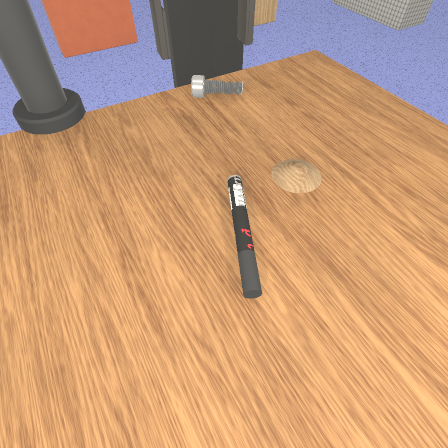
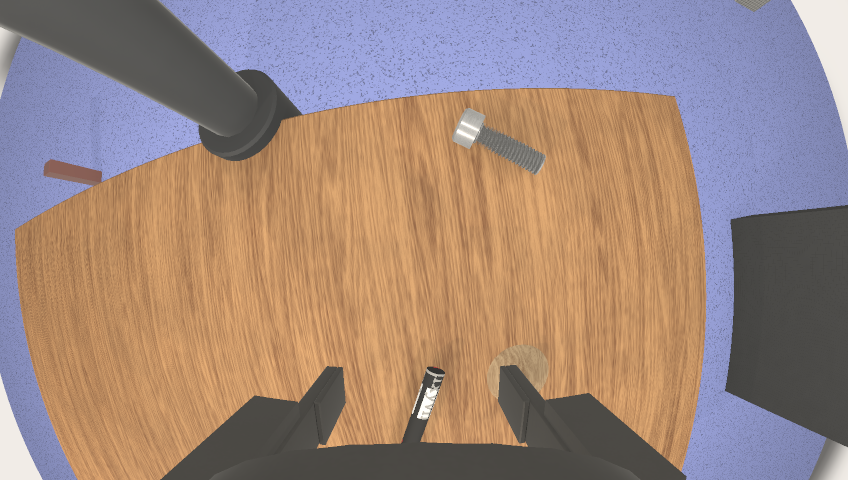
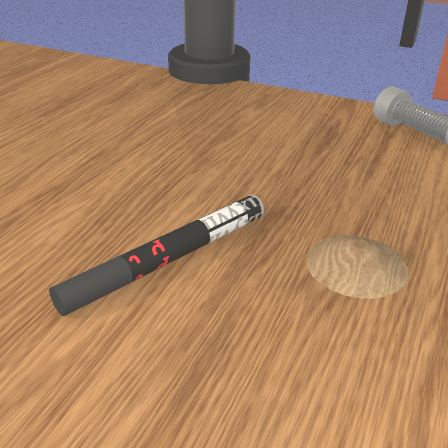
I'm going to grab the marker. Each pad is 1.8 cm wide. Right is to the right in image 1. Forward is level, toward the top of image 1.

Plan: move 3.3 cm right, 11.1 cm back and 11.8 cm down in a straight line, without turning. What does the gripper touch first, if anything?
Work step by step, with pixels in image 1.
Path of the gripper's tip: (205, 48) to (241, 229)
Height above the table: 13.4 cm to 1.6 cm
Nothing is in the way.
Answer: Nothing
